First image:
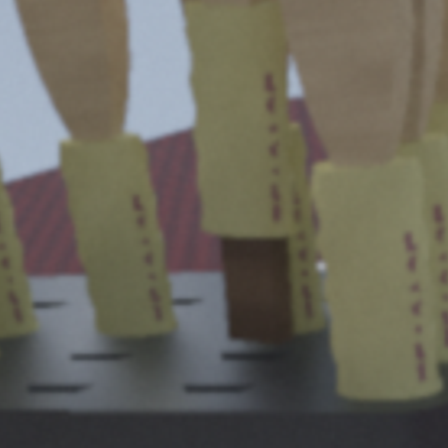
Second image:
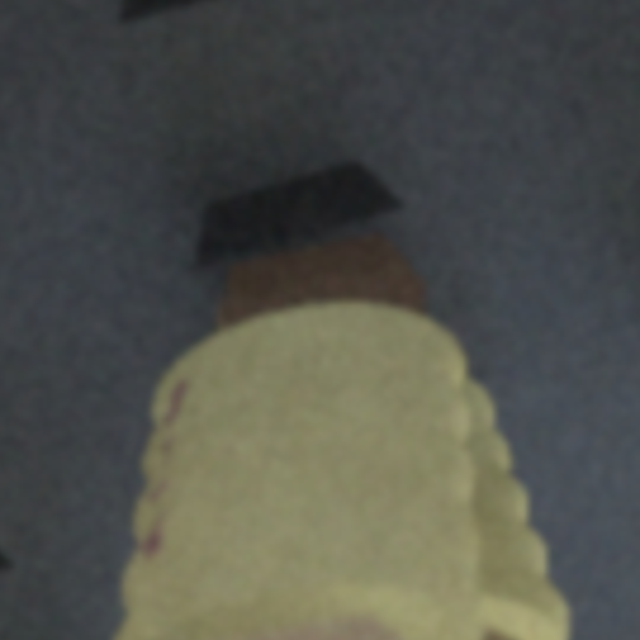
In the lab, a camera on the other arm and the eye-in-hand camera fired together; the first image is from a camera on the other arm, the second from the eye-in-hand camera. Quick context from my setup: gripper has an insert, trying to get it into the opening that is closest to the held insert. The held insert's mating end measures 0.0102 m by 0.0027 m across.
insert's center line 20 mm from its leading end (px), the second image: [305, 434]
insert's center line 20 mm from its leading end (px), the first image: [246, 189]
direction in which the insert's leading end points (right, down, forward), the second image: [0.08, -0.39, 0.92]
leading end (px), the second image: [312, 273]
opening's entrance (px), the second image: [290, 210]

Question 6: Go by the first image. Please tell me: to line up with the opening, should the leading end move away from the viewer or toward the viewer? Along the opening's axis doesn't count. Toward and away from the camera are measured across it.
toward

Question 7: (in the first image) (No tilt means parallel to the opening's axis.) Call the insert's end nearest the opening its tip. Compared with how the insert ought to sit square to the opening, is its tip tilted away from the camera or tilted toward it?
Away from the camera

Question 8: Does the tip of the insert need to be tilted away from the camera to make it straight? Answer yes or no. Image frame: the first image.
no
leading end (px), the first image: [256, 339]
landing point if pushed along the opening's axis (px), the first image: [258, 348]
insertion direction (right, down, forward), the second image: [0.00, -0.36, 0.93]

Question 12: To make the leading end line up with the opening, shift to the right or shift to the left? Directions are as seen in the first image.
left

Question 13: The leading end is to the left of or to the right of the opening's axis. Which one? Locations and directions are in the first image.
right
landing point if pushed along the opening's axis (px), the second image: [310, 265]

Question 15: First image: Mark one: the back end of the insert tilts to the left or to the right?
right
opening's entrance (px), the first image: [251, 356]
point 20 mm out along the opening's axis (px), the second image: [321, 347]
